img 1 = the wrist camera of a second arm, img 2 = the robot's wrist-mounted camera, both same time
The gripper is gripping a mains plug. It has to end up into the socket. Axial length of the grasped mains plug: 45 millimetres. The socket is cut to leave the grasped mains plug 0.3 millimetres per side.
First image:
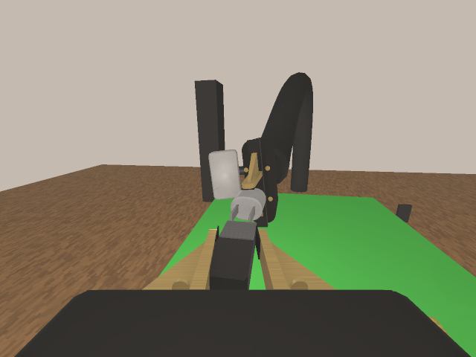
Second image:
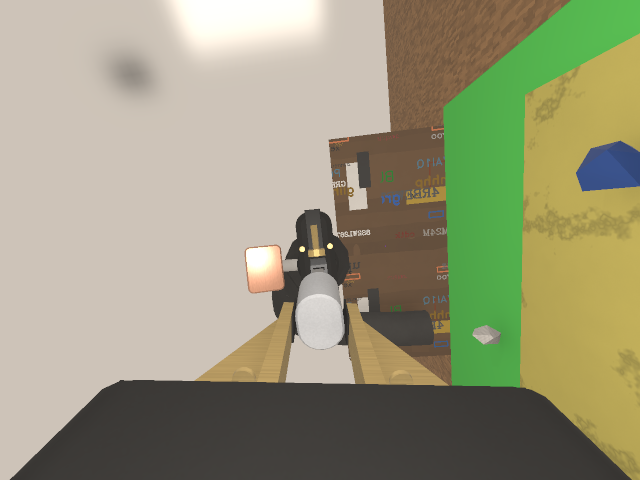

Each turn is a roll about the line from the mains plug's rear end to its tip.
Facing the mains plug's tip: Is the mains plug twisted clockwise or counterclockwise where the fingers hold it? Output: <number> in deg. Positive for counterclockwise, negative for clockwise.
-8
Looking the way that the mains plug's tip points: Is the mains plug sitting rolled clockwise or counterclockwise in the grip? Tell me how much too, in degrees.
counterclockwise, 8 degrees
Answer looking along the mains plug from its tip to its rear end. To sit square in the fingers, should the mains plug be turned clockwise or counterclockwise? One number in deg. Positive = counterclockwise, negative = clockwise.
8
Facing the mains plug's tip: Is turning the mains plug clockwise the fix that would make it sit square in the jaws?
no
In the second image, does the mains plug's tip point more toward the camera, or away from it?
away
